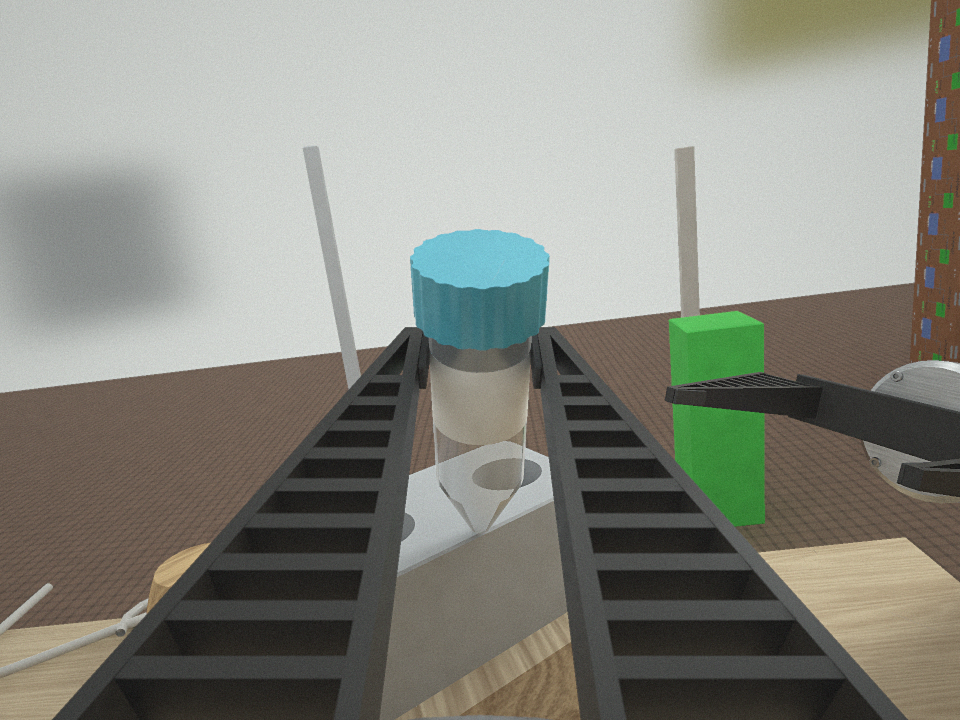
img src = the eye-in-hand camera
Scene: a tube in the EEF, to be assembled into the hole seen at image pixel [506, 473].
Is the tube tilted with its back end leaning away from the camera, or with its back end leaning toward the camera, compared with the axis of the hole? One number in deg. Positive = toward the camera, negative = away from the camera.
20
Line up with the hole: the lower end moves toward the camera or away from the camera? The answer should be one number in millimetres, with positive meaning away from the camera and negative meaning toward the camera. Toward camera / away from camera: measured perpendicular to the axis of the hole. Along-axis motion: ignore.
38
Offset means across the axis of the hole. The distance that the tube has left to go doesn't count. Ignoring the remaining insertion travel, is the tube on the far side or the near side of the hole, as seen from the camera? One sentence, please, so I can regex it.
It is on the near side.
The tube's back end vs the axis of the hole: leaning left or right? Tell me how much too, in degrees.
right, 6 degrees
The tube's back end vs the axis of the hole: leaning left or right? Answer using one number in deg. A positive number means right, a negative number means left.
6
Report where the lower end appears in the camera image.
[479, 525]
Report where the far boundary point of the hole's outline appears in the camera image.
[504, 458]
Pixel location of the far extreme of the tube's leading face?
[479, 517]
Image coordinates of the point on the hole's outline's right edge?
[541, 468]
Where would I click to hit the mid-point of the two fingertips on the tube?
[479, 337]
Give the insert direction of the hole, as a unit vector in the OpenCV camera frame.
[0.13, 0.96, 0.26]
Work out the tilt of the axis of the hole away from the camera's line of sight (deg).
64 degrees
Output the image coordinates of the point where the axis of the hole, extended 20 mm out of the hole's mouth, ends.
[500, 421]
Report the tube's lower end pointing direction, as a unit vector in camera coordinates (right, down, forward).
[0.00, 0.83, 0.56]
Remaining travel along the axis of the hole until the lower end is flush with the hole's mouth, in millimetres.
2 mm
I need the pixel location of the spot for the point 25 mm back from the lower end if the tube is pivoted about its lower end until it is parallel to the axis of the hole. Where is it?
[469, 449]
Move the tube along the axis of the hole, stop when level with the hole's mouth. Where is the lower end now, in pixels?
[480, 532]
